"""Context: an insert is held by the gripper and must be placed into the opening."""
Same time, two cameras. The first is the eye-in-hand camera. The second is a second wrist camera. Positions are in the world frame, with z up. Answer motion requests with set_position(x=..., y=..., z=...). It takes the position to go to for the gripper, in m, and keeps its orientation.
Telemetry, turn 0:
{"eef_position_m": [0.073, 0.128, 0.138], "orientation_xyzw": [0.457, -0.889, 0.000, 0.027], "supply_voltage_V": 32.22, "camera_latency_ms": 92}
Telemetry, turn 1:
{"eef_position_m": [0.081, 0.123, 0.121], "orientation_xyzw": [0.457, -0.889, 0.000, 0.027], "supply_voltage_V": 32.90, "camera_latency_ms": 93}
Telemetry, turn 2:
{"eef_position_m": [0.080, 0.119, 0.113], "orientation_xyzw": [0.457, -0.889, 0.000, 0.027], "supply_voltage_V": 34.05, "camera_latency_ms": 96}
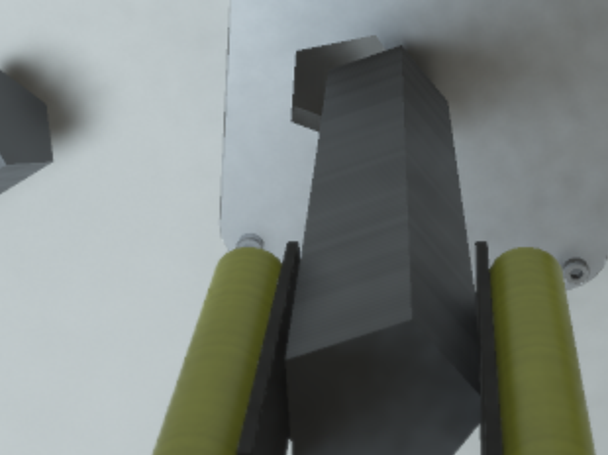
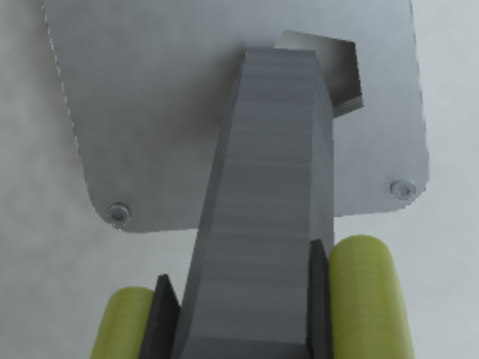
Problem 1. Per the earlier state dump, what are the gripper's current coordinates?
[0.080, 0.119, 0.113]
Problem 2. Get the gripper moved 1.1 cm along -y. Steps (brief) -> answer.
Now at [0.080, 0.119, 0.113]
Move by [0.000, -0.011, 0.000]
x: 0.080 + 0.000 = 0.080
y: 0.119 - 0.011 = 0.108
z: 0.113 + 0.000 = 0.113
Final answer: set_position(x=0.080, y=0.108, z=0.113)
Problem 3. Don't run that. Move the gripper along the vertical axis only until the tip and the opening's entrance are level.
set_position(x=0.080, y=0.119, z=0.110)
